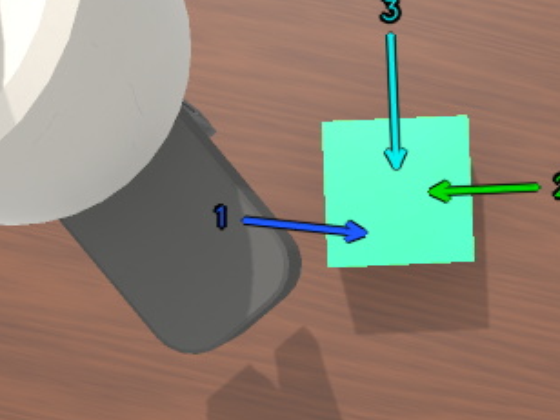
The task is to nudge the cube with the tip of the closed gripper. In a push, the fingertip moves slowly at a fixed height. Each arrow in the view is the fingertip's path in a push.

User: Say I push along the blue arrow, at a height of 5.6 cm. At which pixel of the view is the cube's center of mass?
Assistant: (398, 195)

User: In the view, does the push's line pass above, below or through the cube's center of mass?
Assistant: Below it

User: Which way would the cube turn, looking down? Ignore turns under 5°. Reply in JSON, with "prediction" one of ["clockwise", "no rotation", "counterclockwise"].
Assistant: {"prediction": "counterclockwise"}
